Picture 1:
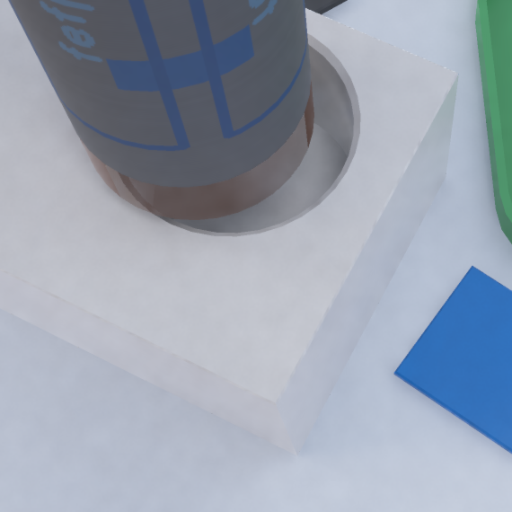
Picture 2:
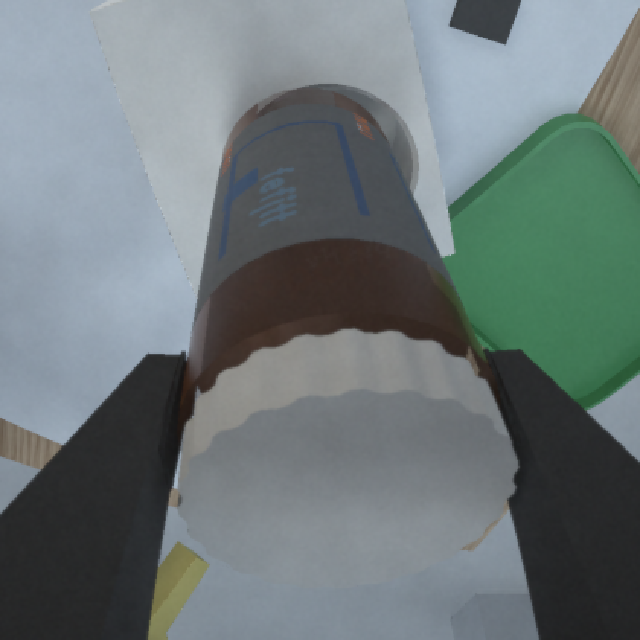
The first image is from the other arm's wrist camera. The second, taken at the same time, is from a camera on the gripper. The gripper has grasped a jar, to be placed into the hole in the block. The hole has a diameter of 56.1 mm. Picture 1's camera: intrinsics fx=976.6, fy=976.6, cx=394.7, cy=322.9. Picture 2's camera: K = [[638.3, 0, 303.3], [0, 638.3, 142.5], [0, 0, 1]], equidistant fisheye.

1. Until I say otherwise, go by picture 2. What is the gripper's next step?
Tilt the jar's rear end 2.0 degrees left, pivoting on its leading end. Move the jar 6.2 mm right and 4.3 mm to the far side. Then slide it straight in.
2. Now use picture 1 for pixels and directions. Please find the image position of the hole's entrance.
(234, 121)
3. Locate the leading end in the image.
(201, 122)
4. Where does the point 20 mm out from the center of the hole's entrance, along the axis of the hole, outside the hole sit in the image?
(221, 73)
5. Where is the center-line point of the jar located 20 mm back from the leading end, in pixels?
(186, 70)
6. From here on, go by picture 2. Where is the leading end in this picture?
(306, 167)
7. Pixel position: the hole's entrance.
(326, 173)
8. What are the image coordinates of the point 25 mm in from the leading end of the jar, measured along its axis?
(311, 203)
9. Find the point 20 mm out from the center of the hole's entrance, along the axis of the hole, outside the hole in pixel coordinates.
(329, 202)
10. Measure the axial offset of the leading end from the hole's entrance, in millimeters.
3.7
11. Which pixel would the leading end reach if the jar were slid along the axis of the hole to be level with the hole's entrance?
(306, 162)
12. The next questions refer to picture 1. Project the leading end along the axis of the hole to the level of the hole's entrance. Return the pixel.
(203, 130)
